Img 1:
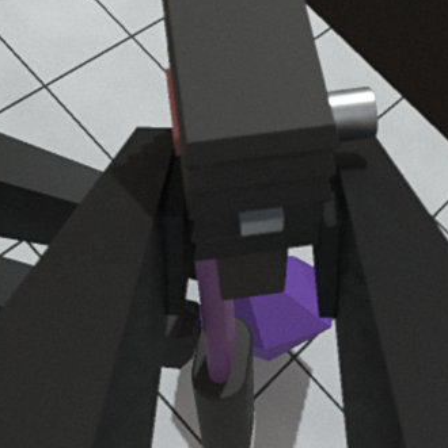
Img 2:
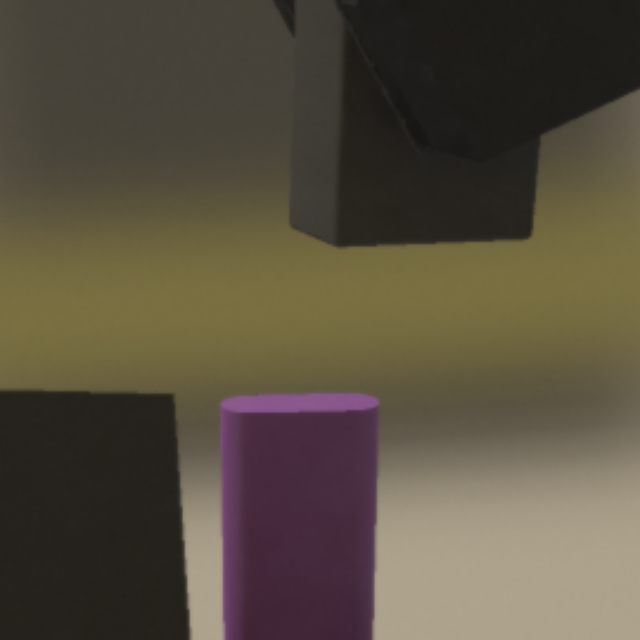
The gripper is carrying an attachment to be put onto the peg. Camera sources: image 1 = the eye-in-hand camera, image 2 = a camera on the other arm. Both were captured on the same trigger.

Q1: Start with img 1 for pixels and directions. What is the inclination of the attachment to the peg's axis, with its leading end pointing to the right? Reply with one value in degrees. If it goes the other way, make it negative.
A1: -0.7
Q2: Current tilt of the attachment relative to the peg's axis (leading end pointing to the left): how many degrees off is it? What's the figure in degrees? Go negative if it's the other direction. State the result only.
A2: 0.7
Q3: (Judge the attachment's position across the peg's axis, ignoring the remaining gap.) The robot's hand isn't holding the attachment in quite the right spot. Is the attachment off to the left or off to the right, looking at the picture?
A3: It's off to the right.
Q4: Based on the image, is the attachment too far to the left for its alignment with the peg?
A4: No
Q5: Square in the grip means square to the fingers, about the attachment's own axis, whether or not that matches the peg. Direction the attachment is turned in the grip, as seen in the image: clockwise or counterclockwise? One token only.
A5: counterclockwise
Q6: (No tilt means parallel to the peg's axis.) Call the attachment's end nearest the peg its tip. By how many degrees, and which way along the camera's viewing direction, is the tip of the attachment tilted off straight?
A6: 1.9° away from the camera
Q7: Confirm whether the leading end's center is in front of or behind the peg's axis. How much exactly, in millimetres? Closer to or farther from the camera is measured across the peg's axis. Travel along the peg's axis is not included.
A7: 9.4 mm in front
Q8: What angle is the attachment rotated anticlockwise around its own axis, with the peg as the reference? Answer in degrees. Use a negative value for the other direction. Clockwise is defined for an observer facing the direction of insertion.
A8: 16.7
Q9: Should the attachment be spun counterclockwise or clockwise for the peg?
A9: Clockwise
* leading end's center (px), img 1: (244, 244)
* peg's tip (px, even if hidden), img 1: (210, 221)
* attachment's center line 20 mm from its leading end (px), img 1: (245, 170)
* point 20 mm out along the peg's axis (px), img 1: (204, 148)
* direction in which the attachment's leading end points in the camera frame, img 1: [0.00, 0.59, 0.81]
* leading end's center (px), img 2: (409, 233)
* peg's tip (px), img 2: (300, 402)
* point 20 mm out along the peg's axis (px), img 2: (301, 97)
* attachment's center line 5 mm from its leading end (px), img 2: (413, 160)
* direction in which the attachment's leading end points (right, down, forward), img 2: [-0.03, 0.93, 0.37]
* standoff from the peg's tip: 10.1 mm
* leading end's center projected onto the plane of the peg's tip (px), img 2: (405, 374)
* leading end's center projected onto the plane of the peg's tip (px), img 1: (245, 277)
